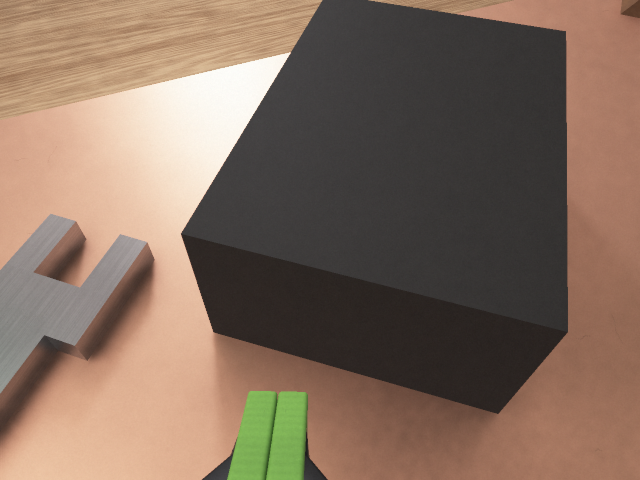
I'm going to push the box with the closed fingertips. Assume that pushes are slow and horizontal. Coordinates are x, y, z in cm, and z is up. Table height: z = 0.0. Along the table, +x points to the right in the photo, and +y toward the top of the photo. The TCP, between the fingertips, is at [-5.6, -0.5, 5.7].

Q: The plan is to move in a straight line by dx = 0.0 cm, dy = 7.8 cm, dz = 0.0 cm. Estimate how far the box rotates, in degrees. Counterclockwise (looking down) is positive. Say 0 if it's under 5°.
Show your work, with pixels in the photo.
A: The push goes from [278, 420] to [289, 200].
In the photo, it goes mostly up.
The center of mass is at [399, 173]. Projected to the push's height, it's at [408, 130].
The push's line passes left of the center of mass.
Pushing up, left of the center of mass, turns it clockwise.
Answer: -11

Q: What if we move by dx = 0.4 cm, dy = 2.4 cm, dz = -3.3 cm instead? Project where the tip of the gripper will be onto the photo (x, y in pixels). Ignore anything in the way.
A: [299, 380]

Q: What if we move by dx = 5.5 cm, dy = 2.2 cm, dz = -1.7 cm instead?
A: [460, 368]

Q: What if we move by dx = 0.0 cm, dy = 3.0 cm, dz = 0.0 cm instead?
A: [283, 317]

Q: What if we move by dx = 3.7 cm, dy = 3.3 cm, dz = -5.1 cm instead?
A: [387, 378]

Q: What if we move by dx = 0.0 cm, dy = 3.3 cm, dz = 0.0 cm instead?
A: [283, 308]

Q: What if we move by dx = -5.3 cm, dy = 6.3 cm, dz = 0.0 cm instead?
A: [129, 231]

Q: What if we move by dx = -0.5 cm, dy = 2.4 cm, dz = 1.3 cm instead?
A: [261, 314]
